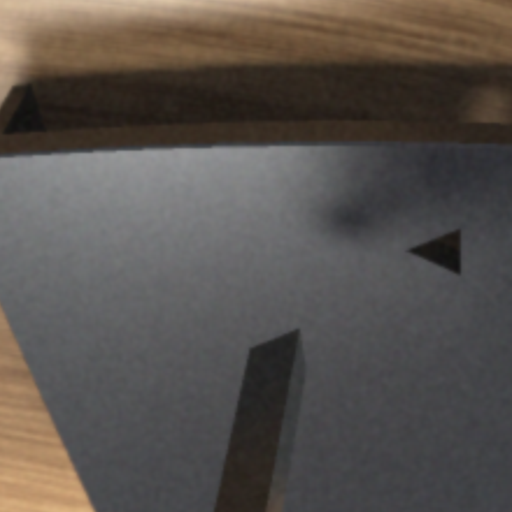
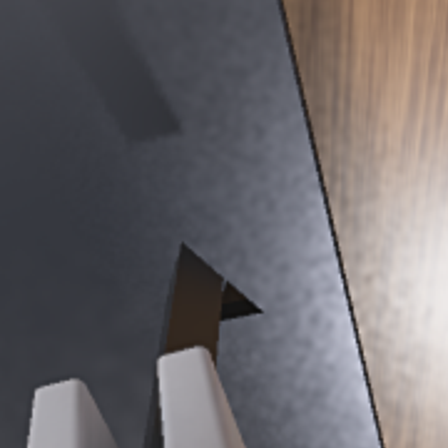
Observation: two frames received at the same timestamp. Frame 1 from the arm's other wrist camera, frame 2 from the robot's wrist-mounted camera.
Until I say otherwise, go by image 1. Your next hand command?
Move the grasped insert 17.7 mm right and 3.4 mm toward the camera. Then push it straight in.
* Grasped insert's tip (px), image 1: [285, 349]
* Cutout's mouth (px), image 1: [442, 251]
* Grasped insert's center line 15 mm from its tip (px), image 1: [266, 448]
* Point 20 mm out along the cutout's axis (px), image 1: [434, 366]
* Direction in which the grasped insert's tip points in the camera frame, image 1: [0.16, -0.82, 0.54]
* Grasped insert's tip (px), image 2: [191, 269]
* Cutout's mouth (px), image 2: [234, 305]
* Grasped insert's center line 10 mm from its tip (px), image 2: [185, 313]
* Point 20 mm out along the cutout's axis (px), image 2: [230, 386]
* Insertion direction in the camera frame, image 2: [0.06, -0.63, 0.78]
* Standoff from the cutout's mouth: 17.6 mm
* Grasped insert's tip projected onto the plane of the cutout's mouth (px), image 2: [198, 204]
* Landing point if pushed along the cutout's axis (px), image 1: [304, 252]
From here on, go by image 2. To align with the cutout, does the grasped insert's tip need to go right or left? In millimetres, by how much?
6.5 mm right
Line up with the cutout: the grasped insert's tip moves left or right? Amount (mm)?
6.5 mm right
